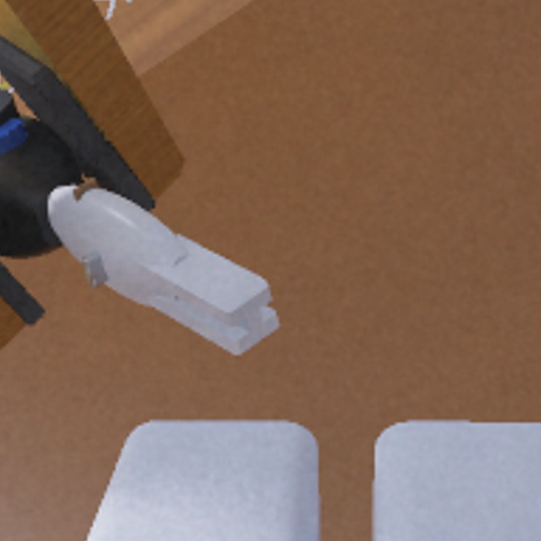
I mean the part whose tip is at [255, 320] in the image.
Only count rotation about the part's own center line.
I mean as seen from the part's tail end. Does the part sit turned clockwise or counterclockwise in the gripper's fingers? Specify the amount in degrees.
18.1° counterclockwise
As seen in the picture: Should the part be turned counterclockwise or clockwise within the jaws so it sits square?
Counterclockwise
